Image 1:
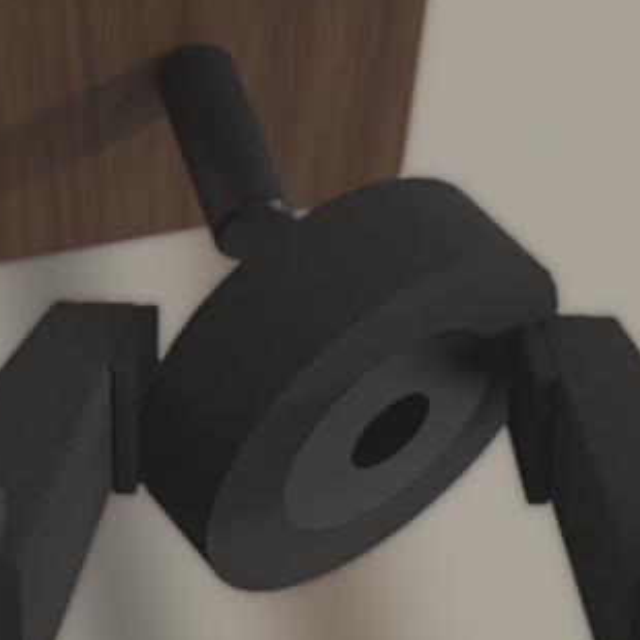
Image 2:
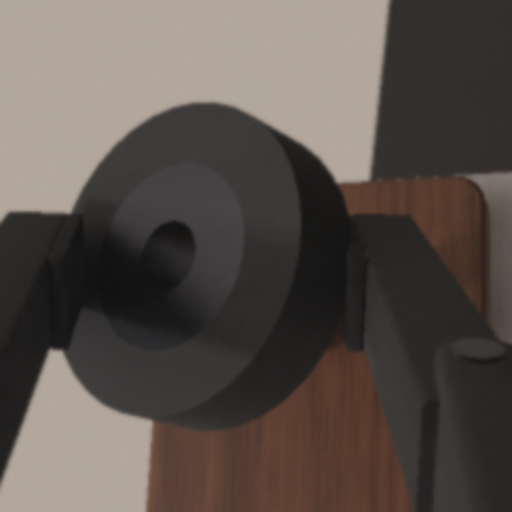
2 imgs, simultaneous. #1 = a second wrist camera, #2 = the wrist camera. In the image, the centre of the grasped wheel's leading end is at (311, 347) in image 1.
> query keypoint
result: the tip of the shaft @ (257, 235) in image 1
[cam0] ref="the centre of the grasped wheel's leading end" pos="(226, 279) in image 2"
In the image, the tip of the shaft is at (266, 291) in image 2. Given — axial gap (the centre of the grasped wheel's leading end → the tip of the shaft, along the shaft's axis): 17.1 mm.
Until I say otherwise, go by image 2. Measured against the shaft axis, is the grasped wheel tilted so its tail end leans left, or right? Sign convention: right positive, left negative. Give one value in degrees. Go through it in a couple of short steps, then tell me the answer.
Leading end at (226, 279)
10 mm back along its center line: (176, 259)
If it were straight, that would be at (201, 256)
The difference has a component of 26.7 px left
At about 7.73 px/mm, that's 26.7 / 7.73 = 3.5 mm
Its tail end leans asin(3.5 / 10) = 20° that way, so its leading end points right
Final answer: -20
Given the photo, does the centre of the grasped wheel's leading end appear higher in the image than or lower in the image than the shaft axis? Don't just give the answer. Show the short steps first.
Leading end at (226, 279), shaft at (266, 291)
Gap along the axis ≈ 17.1 mm
Pushed straight on, it lands at (264, 311)
Its miss has a component of 20.3 px down in the image
Scale that way ≈ 6.76 px/mm
Offset = 20.3 / 6.76 = 3.0 mm
Final answer: lower
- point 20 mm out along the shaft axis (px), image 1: (317, 392)
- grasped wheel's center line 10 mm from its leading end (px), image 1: (379, 419)
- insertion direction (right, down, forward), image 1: [-0.32, -0.77, 0.55]
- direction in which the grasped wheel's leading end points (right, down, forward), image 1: [-0.63, -0.65, 0.42]
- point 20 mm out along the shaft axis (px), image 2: (222, 250)
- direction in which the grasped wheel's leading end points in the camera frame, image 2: [0.61, 0.25, 0.76]
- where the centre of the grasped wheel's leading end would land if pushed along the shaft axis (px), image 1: (259, 214)
